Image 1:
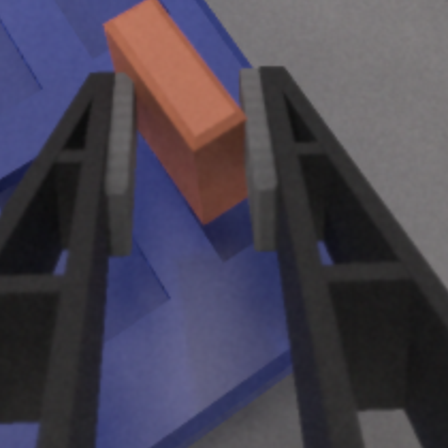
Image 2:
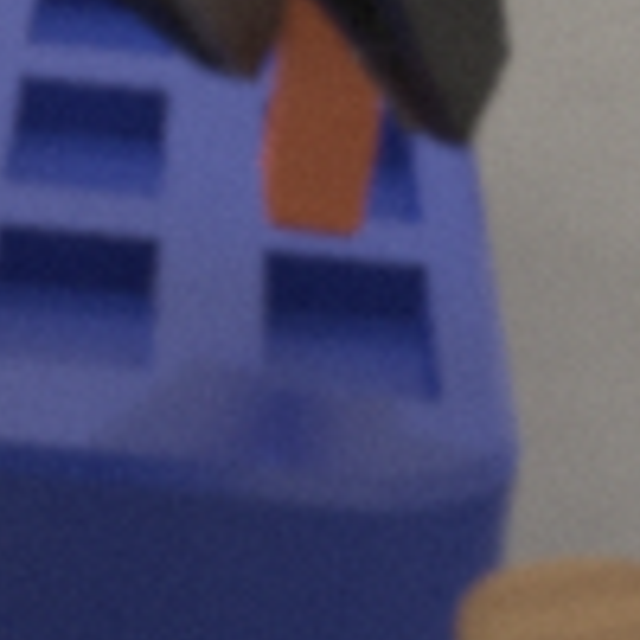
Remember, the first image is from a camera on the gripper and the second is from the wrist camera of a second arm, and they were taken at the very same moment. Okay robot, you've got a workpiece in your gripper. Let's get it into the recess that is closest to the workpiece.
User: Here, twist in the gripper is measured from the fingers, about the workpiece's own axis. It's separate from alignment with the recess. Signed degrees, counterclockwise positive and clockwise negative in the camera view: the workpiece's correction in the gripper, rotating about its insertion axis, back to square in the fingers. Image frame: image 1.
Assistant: -31°
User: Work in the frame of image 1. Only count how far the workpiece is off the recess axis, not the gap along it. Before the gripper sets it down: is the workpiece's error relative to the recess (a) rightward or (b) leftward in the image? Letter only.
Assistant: b
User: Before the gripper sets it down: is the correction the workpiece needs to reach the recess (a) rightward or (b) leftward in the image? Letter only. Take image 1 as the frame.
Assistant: a
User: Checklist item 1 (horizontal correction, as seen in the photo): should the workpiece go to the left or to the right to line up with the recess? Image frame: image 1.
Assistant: Right
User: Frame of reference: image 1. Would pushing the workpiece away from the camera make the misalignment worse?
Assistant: No
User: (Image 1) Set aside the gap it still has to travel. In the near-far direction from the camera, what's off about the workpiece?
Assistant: It's too near the camera.
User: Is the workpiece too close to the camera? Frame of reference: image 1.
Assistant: Yes.
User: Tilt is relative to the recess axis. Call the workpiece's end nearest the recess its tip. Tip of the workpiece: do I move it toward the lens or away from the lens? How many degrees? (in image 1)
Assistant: Away from the lens, 9°
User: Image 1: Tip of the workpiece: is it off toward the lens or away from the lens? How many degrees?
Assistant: Toward the lens, 9°
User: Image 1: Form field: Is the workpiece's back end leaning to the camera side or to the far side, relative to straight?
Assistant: The back end leans 9° to the far side.
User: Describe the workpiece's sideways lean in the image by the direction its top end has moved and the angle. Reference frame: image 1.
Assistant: Left, 3°
